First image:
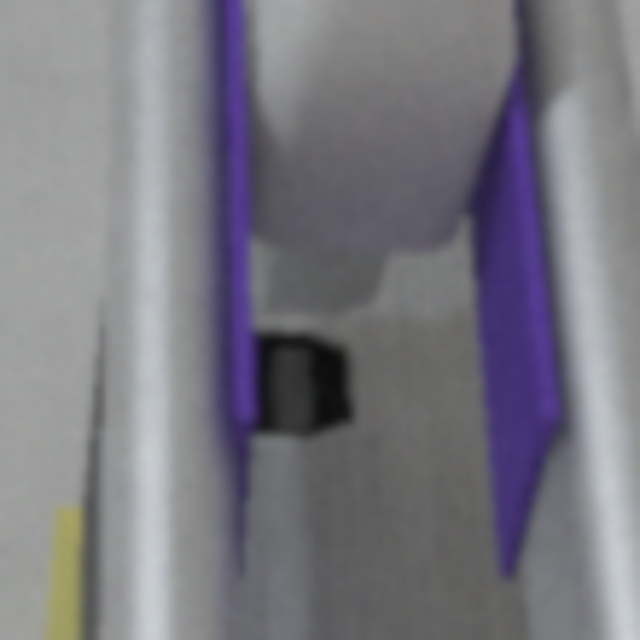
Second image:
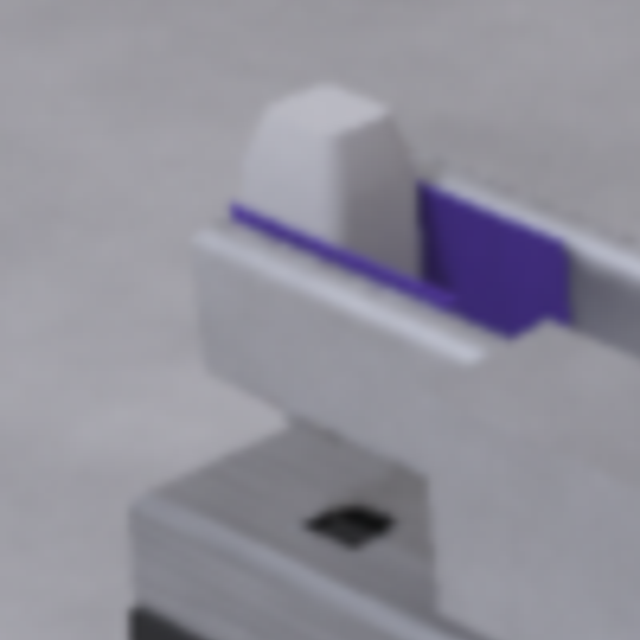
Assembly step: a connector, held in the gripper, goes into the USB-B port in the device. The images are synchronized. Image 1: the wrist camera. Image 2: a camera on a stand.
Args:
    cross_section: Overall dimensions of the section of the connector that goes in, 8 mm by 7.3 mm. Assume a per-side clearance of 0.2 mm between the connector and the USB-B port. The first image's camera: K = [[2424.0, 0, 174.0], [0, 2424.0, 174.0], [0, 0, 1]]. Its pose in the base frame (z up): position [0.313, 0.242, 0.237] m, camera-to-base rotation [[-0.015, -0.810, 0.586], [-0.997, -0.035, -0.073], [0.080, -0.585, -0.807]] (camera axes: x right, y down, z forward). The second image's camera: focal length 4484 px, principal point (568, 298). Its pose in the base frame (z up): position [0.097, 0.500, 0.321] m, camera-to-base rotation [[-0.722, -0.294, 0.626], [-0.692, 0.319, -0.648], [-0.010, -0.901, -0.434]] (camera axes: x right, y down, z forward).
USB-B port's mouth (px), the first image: (295, 383)
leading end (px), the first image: (316, 265)
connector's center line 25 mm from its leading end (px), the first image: (377, 18)
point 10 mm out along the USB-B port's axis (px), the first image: (314, 303)
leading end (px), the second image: (335, 422)
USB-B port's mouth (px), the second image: (352, 525)
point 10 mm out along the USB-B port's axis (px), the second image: (349, 439)
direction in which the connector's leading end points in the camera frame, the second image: [0.00, 0.90, 0.43]
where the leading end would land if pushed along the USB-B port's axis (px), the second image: (339, 518)
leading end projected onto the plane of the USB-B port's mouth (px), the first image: (295, 357)
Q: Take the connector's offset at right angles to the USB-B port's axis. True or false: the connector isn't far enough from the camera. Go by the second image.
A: False
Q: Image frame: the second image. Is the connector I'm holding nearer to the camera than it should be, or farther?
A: It's farther than it should be.
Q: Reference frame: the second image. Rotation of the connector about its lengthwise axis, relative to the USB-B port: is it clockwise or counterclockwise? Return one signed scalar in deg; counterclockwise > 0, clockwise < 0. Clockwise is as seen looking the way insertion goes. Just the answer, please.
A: -1
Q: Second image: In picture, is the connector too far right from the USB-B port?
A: No
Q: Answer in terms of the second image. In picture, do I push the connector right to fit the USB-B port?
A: Yes
